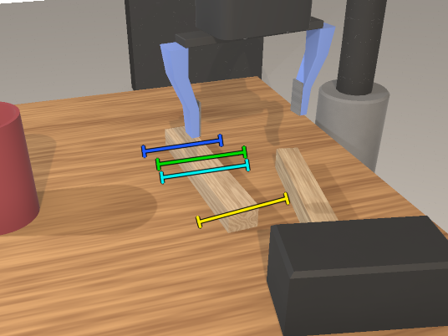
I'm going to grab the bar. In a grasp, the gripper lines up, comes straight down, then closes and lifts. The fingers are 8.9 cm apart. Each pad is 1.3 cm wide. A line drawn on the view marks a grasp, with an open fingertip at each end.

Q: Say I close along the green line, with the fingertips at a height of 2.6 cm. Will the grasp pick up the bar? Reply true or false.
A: false
